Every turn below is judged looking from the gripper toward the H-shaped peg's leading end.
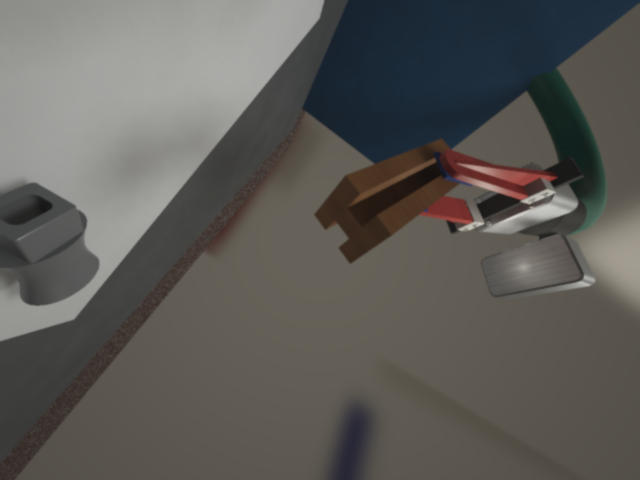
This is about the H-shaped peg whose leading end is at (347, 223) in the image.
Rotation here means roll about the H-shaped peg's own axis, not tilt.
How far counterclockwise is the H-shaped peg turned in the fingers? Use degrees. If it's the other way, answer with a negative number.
-4

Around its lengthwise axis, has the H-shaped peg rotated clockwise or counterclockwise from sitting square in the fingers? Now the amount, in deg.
4° clockwise
